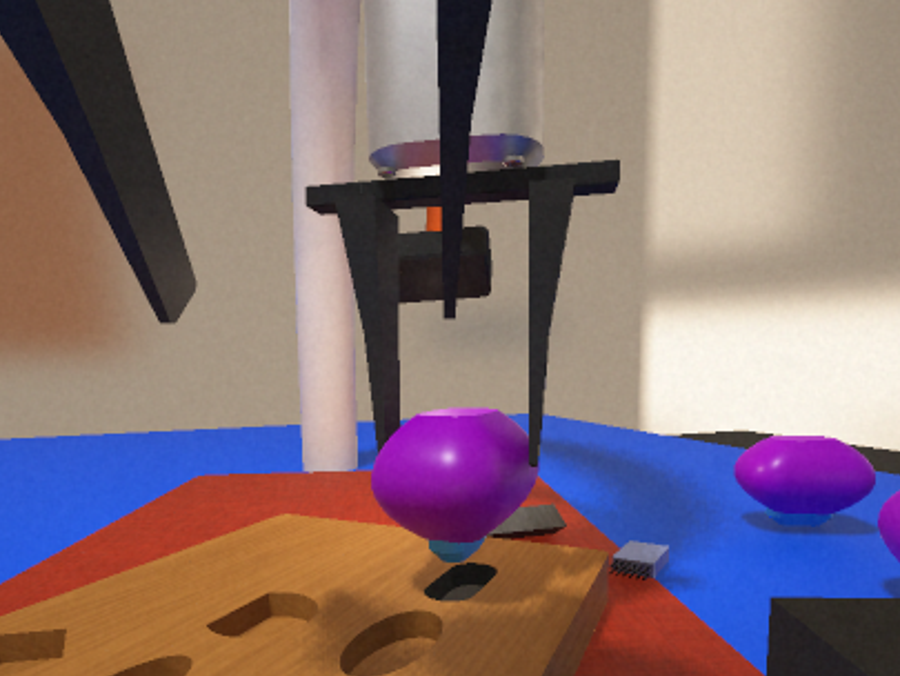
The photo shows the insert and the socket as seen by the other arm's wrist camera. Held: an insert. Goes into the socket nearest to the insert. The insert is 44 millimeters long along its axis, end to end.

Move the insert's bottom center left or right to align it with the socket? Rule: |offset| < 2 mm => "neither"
neither
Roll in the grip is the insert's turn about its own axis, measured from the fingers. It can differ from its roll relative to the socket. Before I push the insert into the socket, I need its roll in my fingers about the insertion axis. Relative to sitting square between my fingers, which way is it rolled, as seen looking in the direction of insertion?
Clockwise
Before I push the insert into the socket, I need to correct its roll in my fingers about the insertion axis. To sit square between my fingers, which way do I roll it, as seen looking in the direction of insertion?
Counterclockwise
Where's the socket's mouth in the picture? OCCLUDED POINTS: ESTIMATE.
(462, 580)
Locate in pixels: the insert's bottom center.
(460, 553)
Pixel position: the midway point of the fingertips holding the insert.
(460, 461)
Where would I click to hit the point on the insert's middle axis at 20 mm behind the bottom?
(459, 489)
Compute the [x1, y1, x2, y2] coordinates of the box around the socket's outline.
[423, 563, 497, 601]
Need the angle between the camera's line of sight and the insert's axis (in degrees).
72
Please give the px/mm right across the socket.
3.2
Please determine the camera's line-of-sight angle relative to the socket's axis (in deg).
69
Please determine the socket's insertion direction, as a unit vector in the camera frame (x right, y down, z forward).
[0.02, 0.99, 0.13]
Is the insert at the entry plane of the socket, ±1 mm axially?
No
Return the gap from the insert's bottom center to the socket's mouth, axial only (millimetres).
9.1
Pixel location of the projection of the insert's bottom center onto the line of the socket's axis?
(461, 552)
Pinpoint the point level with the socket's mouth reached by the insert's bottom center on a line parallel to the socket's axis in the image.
(461, 581)
